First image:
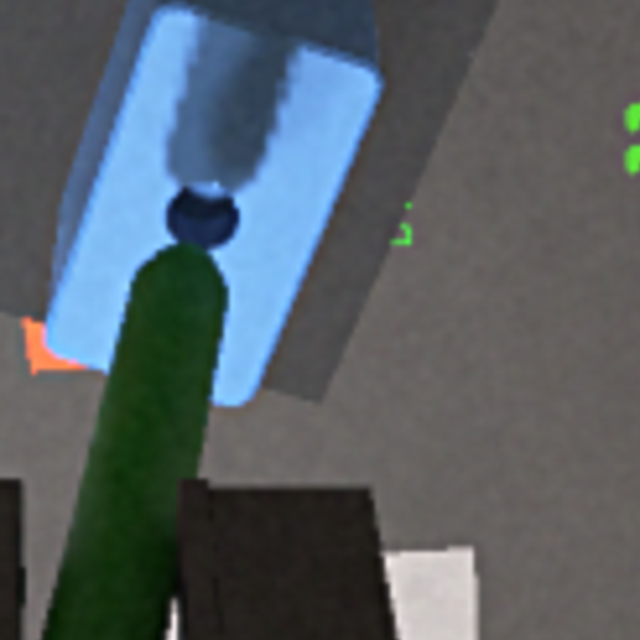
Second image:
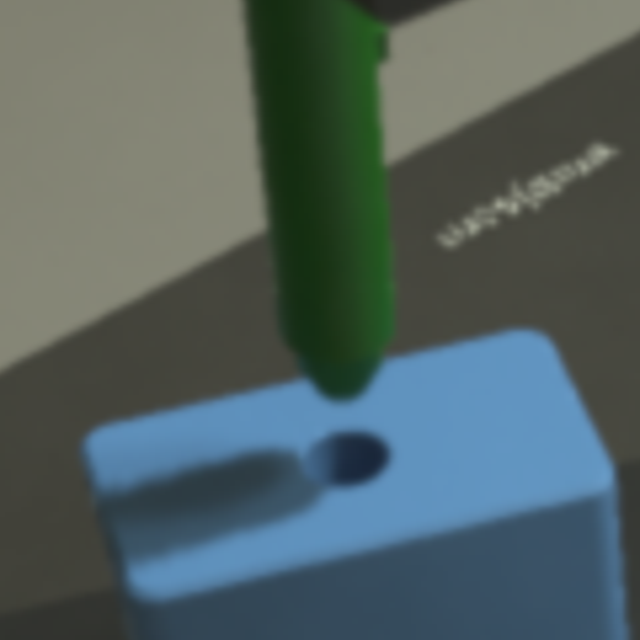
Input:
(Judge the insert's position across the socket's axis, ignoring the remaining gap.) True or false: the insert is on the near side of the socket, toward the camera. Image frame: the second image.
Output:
True

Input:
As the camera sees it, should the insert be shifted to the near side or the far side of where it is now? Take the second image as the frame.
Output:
the far side

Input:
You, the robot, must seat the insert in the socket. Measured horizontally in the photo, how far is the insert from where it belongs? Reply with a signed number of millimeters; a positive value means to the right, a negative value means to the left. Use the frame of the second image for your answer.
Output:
+0.7 mm

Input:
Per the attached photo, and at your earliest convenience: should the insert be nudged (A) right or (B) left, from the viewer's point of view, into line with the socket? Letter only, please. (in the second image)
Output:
B

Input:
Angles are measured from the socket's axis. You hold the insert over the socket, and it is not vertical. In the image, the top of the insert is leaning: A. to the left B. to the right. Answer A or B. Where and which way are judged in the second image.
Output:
B

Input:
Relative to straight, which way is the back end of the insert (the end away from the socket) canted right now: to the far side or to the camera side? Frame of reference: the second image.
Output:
Camera side

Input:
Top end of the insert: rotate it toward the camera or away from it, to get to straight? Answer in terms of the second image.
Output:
Away
